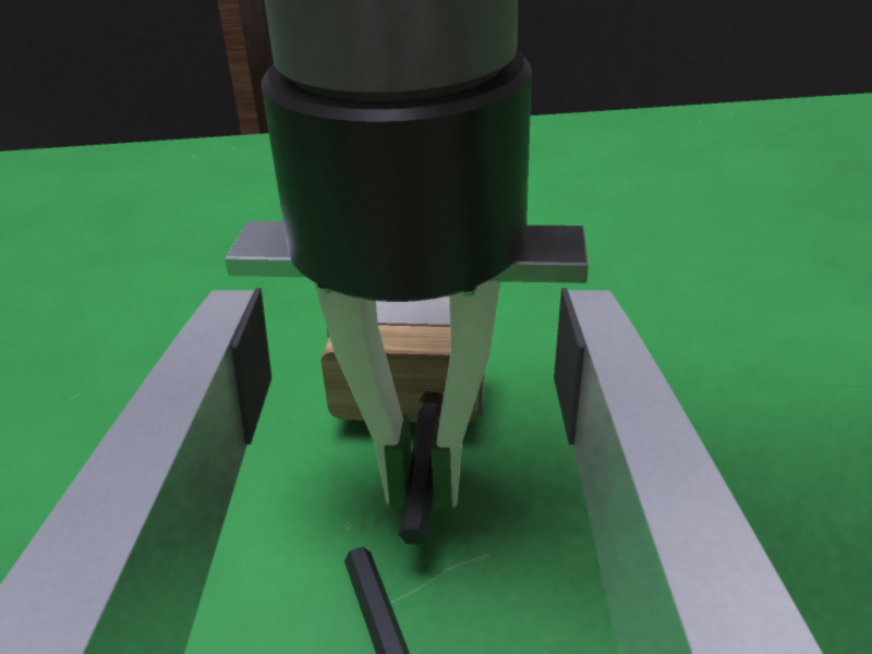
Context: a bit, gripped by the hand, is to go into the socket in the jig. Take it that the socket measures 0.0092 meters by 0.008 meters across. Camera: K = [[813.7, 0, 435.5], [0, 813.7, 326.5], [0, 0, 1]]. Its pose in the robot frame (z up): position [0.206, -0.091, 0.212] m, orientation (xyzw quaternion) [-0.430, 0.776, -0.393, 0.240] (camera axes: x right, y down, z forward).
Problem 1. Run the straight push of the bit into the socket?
Yes. It's lined up and straight, so slide it straight in.
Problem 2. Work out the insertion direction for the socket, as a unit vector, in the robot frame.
[0.80, -0.59, 0.00]
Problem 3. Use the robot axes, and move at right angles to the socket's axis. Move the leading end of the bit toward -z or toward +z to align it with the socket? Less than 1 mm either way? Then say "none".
none
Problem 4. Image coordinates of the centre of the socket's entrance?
(432, 401)
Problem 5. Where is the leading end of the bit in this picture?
(431, 410)
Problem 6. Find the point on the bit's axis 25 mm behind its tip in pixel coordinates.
(424, 460)
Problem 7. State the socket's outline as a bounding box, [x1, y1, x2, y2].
[420, 392, 444, 409]
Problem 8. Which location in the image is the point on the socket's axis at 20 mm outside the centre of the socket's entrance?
(426, 439)
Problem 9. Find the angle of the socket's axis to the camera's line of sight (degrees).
41
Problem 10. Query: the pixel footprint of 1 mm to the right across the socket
2.8
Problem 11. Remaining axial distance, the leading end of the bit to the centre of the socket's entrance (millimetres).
5.0 mm
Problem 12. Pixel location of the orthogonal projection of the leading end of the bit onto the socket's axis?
(431, 410)
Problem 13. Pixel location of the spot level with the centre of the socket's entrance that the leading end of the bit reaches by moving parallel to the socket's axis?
(433, 401)
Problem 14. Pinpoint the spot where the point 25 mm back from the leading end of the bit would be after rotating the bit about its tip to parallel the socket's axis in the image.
(424, 460)
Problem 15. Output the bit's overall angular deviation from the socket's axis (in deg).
0
